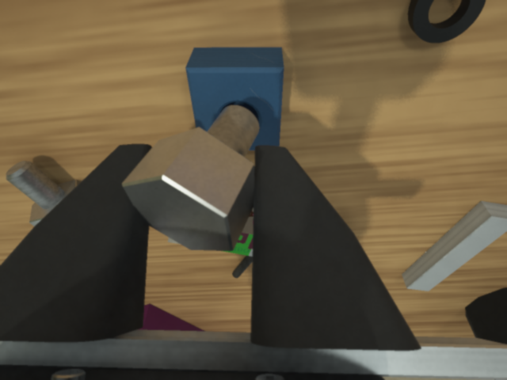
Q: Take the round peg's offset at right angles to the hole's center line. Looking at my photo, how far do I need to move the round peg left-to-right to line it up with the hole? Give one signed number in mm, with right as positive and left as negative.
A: -0.9 mm

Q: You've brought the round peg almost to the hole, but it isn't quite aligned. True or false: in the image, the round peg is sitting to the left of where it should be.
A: False

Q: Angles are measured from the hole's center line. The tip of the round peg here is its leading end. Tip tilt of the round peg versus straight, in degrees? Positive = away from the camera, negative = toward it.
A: -8°

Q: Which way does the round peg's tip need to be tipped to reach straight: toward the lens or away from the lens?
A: Away from the lens, by 8°.

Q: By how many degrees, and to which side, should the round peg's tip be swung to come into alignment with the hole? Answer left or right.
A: 18 degrees, left

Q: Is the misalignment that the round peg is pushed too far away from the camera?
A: No
